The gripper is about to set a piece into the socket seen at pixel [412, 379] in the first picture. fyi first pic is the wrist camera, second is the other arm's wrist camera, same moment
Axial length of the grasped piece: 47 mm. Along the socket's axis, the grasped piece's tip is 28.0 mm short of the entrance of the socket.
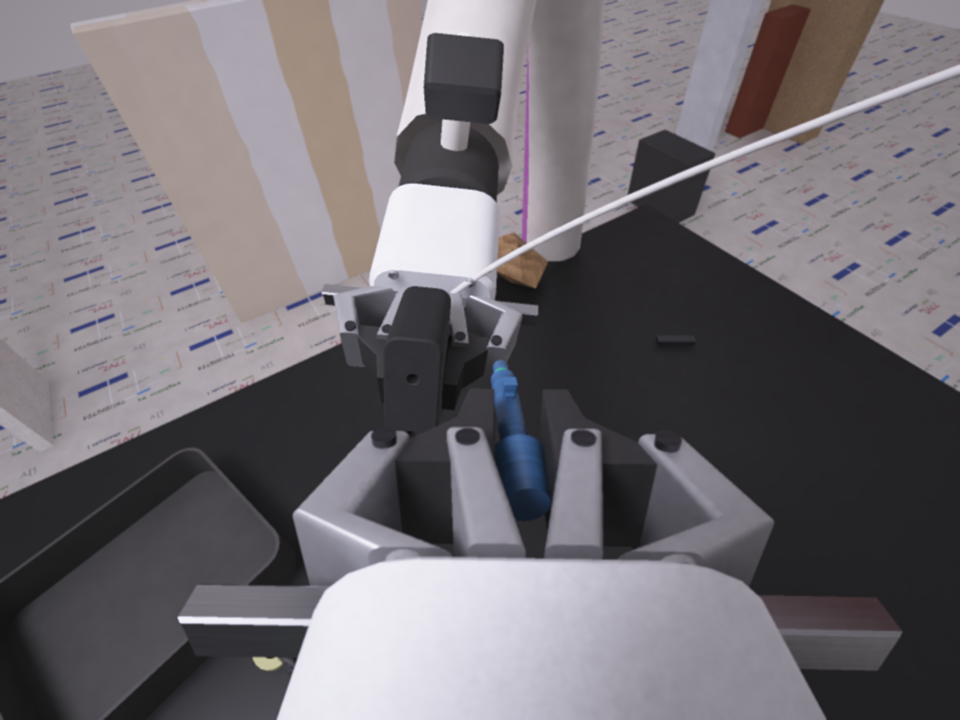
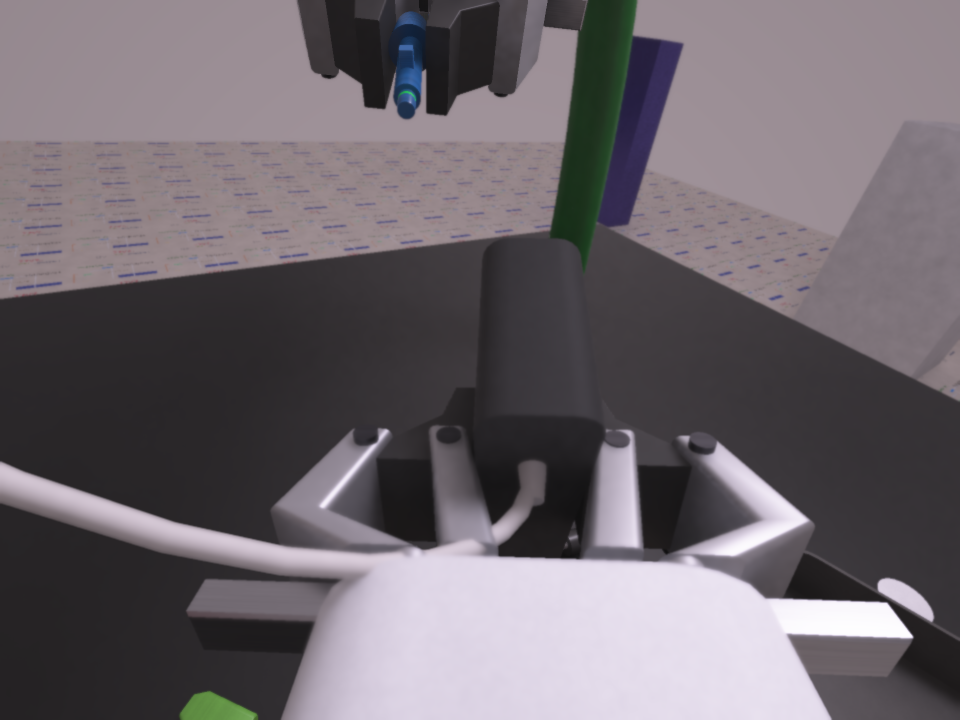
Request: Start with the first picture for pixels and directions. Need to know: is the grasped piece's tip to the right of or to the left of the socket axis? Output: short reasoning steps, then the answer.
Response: Tip at (500,366), socket at (412,379)
Gap along the axis ≈ 28.0 mm
Pushed straight in, it lands at (499,317)
Its miss has a component of 77.6 px to the right
Scale that way ≈ 3.01 px/mm
Offset = 77.6 / 3.01 = 25.8 mm
Answer: Right
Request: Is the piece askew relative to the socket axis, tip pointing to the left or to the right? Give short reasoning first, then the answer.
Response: Tip at (500,366)
30 mm back along its center line: (514,442)
If it were straight, that would be at (502,442)
The difference has a component of 12.7 px to the right
At about 4.56 px/mm, that's 12.7 / 4.56 = 2.8 mm
Its back end leans asin(2.8 / 30) = 5° that way, so its tip points to the left
Answer: Left
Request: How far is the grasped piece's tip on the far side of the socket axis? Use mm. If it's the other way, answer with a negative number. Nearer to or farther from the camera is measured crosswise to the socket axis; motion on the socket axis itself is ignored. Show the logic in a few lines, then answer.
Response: The first picture: tip at (500,366), socket at (412,379)
The second picture: tip at (406,110), socket at (526,296)
Let g be the gap along the axis, d the offset away from the first picture's camera, and s the offset to the right in the first picture
s ≈ 25.8 mm
In the first picture it looks -8.8 mm out along the axis: 0.59 g + 0.8 d - 0.1 s = -8.8
In the second picture it looks 40.7 mm out along the axis: 0.69 g - 0.72 d + 0.04 s = 40.7
Solving: g = 27.9 mm, d = -28.4 mm
Answer: -28.4
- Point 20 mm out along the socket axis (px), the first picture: (403,416)
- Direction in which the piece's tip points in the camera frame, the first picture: [-0.07, -0.54, 0.84]
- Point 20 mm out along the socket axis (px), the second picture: (524,239)
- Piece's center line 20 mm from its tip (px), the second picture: (409,72)
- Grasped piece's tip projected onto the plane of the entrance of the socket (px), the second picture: (385,182)
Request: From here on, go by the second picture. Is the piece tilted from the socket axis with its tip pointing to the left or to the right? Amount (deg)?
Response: 5° right
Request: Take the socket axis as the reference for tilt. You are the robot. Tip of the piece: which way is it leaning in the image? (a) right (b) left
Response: a
